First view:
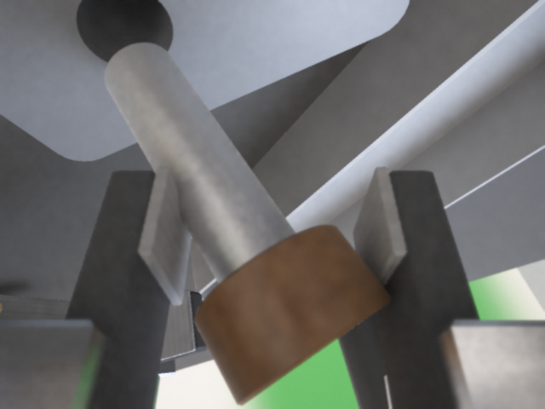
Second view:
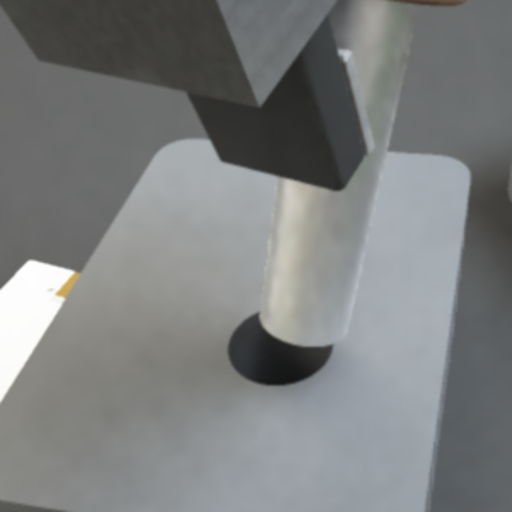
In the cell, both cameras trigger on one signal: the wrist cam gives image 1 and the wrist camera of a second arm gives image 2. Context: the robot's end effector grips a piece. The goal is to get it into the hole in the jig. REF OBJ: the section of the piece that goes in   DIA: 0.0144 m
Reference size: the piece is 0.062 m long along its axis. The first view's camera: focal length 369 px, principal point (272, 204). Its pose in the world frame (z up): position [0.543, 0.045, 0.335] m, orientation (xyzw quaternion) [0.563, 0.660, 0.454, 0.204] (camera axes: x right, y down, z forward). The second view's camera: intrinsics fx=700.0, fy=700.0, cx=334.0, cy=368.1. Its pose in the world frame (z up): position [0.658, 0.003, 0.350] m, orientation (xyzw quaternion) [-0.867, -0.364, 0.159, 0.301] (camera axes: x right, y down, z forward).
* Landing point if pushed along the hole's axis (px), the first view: (138, 51)
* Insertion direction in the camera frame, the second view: [0.06, 0.64, 0.77]

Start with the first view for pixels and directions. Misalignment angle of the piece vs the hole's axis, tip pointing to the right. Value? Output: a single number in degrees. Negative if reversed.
-19

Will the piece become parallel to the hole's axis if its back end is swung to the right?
No
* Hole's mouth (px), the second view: (280, 344)
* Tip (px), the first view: (140, 74)
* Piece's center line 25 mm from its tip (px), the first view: (196, 162)
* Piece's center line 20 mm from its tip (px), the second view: (324, 205)
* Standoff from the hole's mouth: 7.6 mm

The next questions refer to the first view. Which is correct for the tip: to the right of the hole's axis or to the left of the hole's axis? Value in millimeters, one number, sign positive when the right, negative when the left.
1.9

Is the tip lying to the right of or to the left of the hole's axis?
Right
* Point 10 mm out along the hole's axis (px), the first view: (129, 61)
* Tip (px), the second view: (304, 320)
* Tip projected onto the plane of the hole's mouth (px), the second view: (308, 351)
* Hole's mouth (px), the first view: (127, 30)

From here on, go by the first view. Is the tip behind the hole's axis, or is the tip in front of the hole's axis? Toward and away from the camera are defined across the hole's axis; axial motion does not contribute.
Behind

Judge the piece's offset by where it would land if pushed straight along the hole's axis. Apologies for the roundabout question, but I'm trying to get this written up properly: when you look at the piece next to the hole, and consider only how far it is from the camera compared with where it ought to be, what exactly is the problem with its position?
It's too far from the camera
